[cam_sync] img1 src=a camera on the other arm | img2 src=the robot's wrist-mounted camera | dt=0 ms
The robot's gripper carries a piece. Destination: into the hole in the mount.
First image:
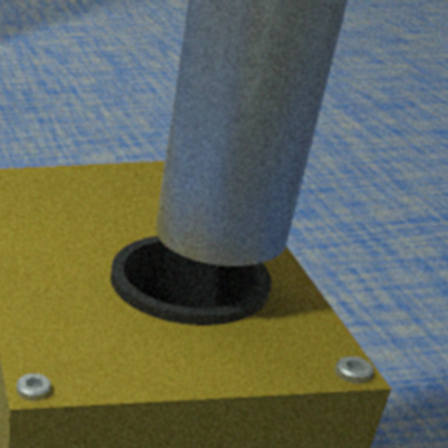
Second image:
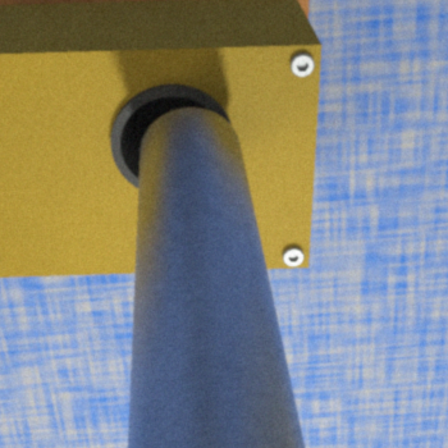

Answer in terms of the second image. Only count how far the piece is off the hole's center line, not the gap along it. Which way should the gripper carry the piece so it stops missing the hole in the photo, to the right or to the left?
It should carry it to the left.

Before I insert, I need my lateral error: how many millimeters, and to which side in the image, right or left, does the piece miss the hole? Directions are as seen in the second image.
5.1 mm, right

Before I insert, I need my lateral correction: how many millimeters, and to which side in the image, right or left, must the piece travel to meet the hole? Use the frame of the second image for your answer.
5.1 mm, left

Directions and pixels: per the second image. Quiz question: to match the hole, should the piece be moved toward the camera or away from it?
Away from it

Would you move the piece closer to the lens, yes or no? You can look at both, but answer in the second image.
No
